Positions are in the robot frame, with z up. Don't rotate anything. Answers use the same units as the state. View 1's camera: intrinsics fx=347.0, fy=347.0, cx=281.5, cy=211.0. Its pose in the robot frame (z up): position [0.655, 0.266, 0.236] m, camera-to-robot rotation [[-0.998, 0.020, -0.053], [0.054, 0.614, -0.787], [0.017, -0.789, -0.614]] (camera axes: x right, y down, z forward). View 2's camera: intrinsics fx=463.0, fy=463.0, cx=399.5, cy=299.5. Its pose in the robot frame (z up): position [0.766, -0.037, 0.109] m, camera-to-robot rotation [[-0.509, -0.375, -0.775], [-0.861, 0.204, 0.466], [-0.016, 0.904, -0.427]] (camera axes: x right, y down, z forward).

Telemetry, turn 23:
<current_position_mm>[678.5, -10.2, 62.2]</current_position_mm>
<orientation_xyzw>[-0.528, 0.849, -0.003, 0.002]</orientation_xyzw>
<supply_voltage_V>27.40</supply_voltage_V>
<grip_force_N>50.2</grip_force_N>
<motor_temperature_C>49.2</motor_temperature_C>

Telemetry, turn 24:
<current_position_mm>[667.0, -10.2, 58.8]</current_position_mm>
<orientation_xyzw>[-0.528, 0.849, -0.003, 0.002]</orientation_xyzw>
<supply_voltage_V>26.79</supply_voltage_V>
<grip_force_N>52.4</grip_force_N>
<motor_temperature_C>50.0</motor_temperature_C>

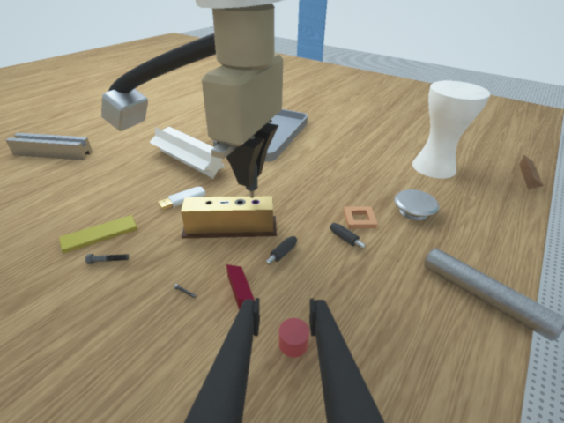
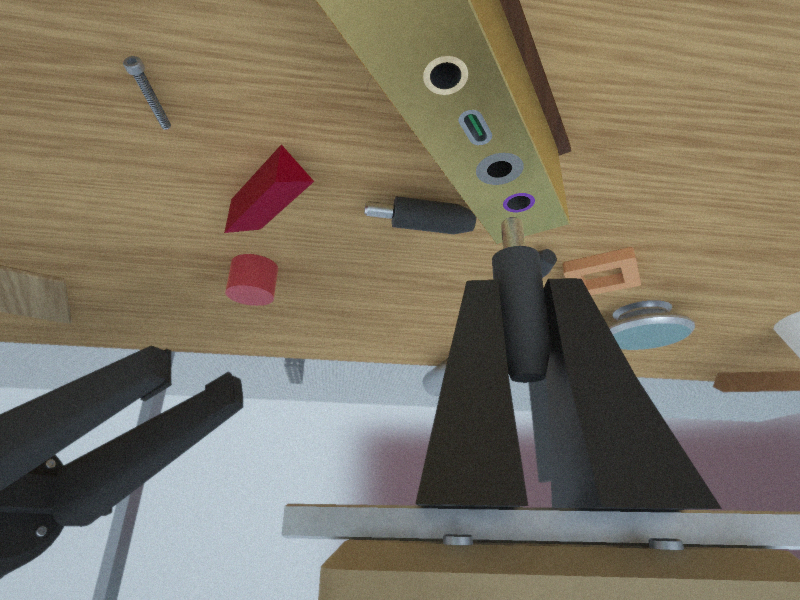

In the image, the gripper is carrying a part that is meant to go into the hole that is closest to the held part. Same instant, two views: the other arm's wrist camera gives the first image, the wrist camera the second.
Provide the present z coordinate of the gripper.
58.8
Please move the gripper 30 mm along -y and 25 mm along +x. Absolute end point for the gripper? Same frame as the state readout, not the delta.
[692.0, -40.2, 58.8]
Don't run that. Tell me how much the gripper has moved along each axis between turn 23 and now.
[-11.5, 0.0, -3.4]
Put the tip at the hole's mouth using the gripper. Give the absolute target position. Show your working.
Now at [667.0, -10.2, 58.8]
Move by [-3.0, -1.7, -7.2]
x: 667.0 - 3.0 = 664.0
y: -10.2 - 1.7 = -11.9
z: 58.8 - 7.2 = 51.6
Answer: [664.0, -11.9, 51.6]
